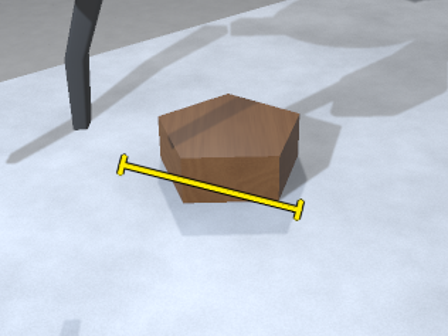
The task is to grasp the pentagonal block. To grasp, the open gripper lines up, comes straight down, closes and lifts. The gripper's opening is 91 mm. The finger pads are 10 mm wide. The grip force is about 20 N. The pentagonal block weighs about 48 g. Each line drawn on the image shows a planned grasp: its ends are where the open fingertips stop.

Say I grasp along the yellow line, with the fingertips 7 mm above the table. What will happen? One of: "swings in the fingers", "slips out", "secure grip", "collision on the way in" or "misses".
slips out
